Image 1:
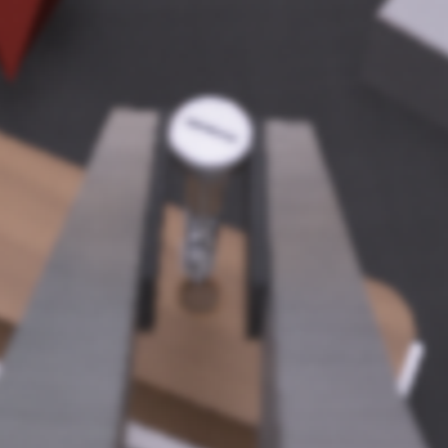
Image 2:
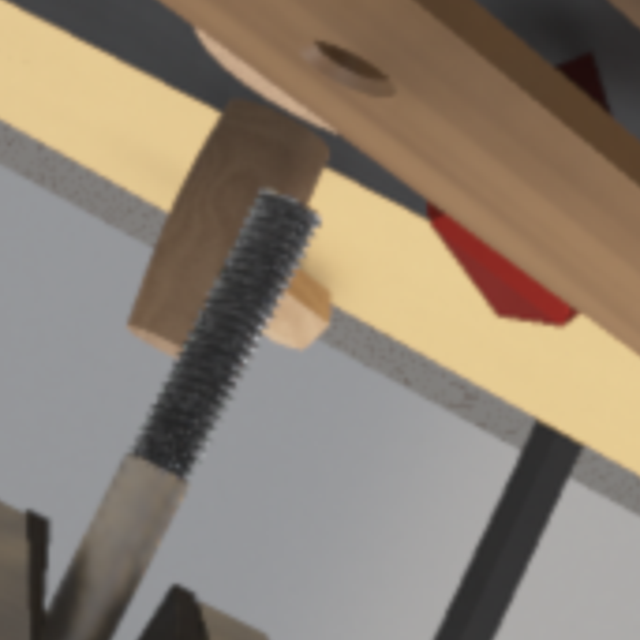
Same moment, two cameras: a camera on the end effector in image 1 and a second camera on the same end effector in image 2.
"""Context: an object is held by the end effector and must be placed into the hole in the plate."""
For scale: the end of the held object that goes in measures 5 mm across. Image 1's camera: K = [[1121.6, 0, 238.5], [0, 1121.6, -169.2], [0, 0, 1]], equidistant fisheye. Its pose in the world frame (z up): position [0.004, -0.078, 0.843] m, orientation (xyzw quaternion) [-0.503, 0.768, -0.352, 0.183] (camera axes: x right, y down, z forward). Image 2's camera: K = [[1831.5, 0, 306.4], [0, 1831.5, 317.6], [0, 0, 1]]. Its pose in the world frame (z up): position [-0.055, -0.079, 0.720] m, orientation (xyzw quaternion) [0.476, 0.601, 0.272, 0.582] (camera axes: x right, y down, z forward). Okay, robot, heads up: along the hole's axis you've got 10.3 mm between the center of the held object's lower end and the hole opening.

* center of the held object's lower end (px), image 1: [197, 265]
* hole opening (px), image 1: [201, 294]
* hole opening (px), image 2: [346, 69]
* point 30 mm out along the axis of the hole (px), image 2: [151, 452]
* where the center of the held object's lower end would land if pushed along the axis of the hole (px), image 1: [194, 292]
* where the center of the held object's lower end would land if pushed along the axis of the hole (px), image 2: [356, 76]
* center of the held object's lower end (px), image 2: [292, 204]
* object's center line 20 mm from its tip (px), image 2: [161, 462]
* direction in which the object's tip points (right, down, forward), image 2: [0.44, -0.88, 0.18]
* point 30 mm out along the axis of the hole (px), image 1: [211, 206]
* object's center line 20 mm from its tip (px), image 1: [204, 202]
